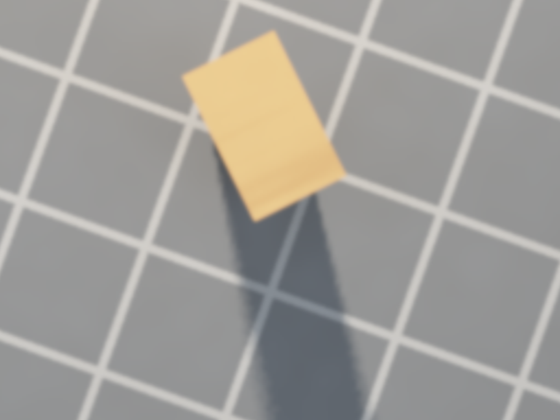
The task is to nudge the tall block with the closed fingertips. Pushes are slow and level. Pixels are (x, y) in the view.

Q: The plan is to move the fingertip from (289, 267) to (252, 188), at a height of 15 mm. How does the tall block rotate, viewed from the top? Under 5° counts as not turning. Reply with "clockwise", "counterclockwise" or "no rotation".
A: clockwise

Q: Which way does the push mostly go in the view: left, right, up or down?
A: up
